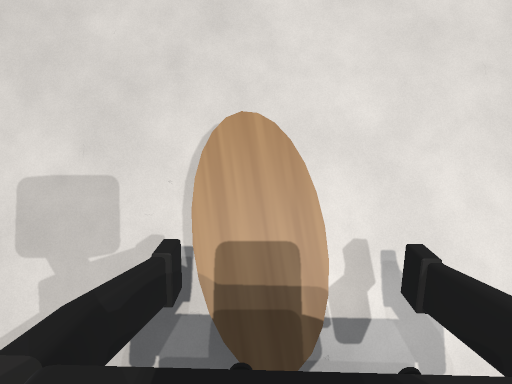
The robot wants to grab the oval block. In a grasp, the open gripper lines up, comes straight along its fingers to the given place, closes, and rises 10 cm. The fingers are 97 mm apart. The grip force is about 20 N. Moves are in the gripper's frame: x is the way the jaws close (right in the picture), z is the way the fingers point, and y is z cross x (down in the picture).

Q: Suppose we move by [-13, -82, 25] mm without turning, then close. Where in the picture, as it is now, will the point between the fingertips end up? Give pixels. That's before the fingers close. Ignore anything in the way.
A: [265, 76]

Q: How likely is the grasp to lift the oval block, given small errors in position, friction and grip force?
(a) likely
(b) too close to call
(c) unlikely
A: c

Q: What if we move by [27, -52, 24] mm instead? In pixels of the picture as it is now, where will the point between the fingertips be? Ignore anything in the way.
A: [349, 142]

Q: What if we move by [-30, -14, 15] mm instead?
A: [226, 223]

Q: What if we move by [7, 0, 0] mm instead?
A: [306, 266]

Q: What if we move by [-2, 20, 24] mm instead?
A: [283, 282]

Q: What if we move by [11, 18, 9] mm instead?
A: [312, 294]

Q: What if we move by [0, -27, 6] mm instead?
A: [292, 203]

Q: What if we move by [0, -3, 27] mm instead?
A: [287, 237]
